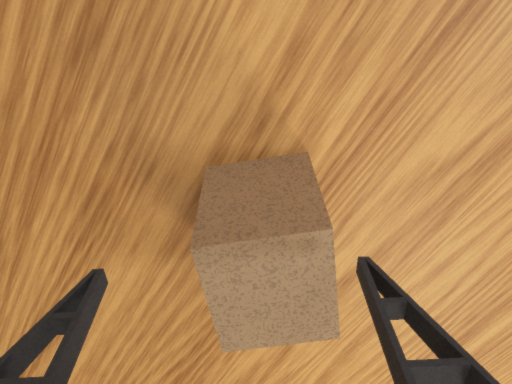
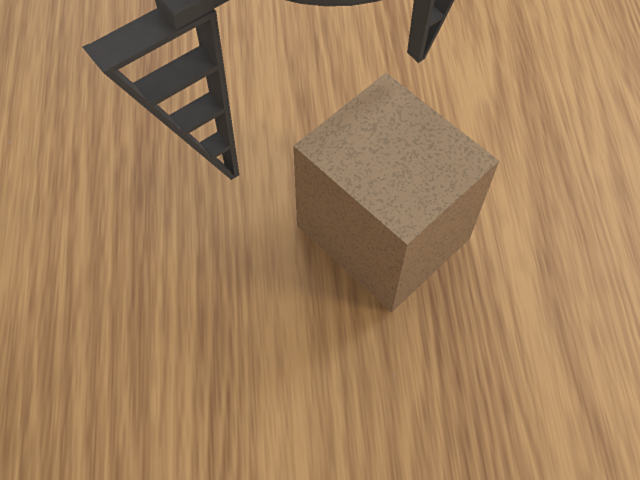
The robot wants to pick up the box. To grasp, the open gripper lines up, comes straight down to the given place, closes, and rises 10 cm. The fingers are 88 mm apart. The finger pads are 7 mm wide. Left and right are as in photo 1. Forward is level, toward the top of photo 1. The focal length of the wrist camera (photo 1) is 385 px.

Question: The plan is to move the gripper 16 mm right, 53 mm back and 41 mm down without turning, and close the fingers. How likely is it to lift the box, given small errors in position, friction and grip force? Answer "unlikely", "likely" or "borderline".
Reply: likely

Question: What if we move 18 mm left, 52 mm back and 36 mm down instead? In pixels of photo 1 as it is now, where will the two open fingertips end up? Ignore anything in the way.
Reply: (113, 302) and (289, 294)

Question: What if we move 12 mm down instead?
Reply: (115, 253) and (349, 242)

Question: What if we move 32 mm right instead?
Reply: (197, 274) and (446, 263)
